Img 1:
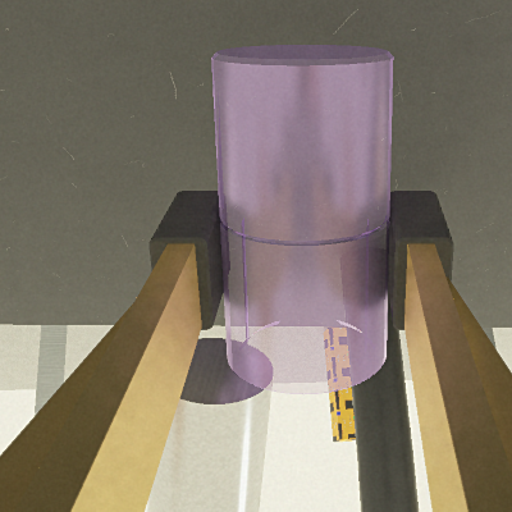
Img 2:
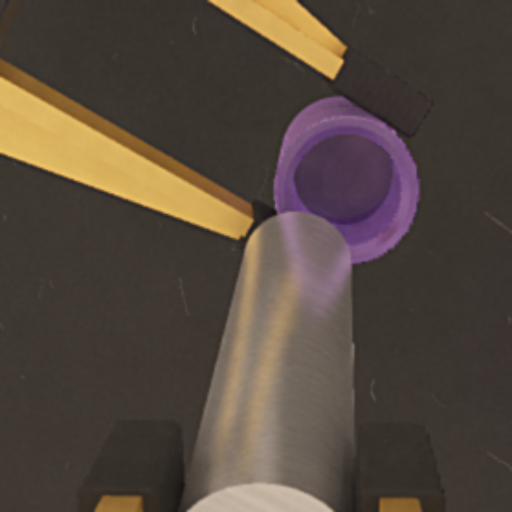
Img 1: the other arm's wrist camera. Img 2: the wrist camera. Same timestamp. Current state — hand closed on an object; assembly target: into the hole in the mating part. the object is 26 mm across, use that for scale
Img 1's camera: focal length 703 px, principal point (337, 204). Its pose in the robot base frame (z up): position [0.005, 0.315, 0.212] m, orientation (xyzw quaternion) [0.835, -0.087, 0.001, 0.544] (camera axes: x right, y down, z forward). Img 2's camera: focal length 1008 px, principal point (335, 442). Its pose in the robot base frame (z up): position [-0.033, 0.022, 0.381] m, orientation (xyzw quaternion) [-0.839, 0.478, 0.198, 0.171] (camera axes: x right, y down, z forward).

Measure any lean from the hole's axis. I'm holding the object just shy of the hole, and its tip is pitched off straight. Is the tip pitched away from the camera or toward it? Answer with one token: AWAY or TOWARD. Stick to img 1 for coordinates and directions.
TOWARD

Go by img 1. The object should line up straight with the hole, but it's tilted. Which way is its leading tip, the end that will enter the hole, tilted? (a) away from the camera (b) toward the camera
b

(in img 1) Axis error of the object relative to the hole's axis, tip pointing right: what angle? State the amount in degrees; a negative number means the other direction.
6.6
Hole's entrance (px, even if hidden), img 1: (307, 351)
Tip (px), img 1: (214, 368)
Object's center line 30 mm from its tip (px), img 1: (206, 479)
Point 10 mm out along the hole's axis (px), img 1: (307, 391)
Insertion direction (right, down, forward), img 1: [0.00, -0.96, -0.29]
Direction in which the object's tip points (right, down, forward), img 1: [0.12, -0.94, -0.33]
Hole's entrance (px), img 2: (347, 192)
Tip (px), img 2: (297, 264)
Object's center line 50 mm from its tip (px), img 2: (287, 351)
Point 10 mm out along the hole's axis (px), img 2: (348, 199)
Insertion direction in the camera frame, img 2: [-0.02, -0.38, 0.92]
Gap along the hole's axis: 3.1 mm
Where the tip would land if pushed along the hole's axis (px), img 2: (297, 261)
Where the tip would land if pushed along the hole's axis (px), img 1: (213, 355)
